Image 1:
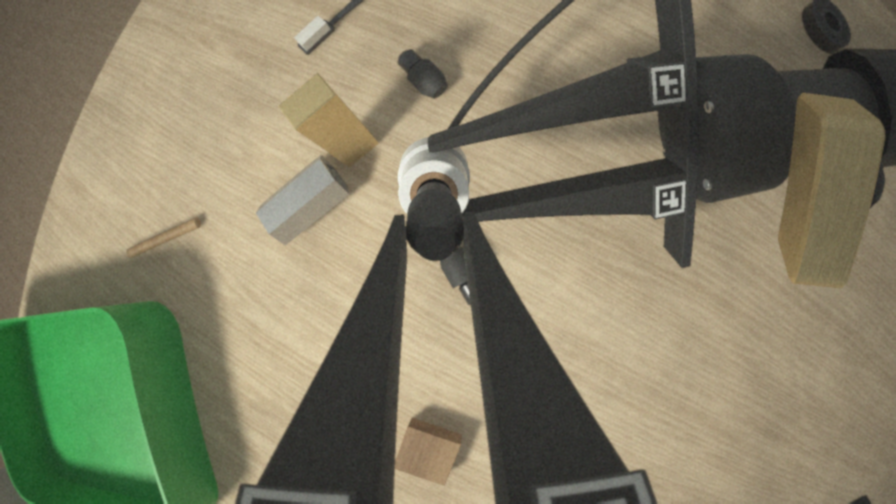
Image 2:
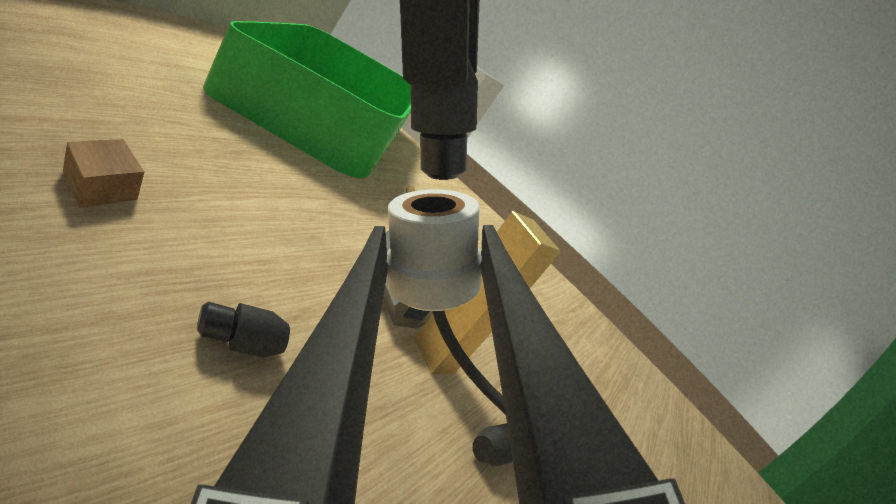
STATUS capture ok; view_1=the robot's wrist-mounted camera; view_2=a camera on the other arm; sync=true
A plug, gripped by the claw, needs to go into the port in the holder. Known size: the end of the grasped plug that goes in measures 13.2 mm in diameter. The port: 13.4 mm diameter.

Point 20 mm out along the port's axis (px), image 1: (433, 217)
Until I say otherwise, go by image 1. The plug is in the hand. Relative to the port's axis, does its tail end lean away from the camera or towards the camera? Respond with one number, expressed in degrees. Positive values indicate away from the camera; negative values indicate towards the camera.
-1
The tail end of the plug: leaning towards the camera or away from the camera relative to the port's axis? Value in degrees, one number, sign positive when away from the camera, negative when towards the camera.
-1
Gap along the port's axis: 9.4 mm
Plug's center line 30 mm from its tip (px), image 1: (435, 237)
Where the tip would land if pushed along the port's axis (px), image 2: (443, 205)
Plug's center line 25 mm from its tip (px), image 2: (444, 88)
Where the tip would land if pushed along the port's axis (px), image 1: (434, 187)
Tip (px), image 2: (443, 174)
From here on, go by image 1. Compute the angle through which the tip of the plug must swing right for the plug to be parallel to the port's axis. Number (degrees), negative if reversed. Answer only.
1
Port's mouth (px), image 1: (434, 194)
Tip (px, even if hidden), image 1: (433, 197)
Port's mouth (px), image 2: (433, 204)
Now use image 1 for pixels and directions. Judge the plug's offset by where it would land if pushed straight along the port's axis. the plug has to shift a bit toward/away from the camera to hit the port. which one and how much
away, 3.0 mm
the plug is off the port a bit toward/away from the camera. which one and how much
toward, 3.0 mm
